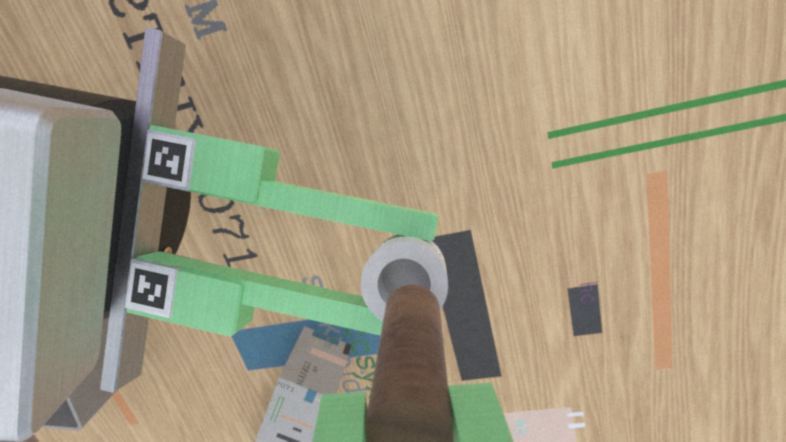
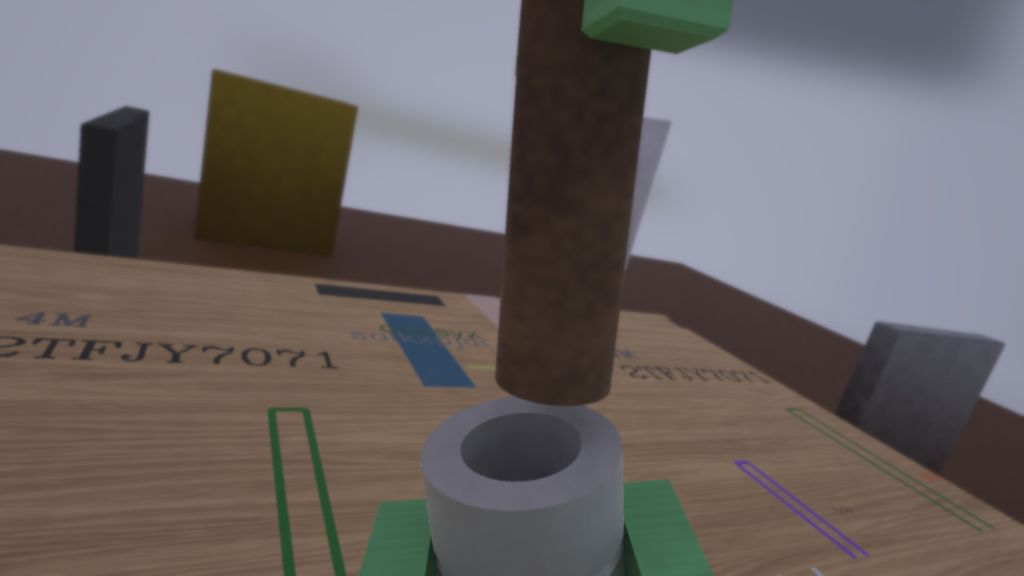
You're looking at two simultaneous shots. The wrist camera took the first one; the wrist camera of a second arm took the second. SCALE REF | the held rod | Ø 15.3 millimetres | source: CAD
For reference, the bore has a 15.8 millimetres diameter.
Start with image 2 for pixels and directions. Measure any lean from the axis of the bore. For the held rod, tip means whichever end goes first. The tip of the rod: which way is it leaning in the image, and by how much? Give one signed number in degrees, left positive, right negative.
8°
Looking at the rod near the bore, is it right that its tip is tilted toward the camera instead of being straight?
Yes
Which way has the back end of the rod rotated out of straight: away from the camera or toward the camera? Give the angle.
Away from the camera, 4°
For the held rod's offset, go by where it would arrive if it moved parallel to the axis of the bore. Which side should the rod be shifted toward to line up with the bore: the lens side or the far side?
the lens side
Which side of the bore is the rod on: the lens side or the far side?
the far side
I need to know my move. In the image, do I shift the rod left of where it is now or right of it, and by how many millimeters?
Left of it, 4.7 mm
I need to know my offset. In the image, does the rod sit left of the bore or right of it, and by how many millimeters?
Right of it, 4.7 mm
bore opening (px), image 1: (403, 284)
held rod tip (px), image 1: (412, 309)
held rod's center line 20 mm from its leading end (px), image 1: (411, 347)
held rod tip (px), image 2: (552, 380)
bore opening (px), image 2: (520, 443)
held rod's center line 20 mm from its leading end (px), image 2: (566, 231)
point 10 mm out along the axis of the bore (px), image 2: (515, 373)
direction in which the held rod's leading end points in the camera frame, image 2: [-0.07, 0.97, 0.23]
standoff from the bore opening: 6.6 mm
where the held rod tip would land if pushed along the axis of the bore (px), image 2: (555, 425)
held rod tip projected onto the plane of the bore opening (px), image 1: (413, 303)
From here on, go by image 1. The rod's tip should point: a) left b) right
b
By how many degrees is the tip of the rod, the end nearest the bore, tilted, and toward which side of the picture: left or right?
4° to the left
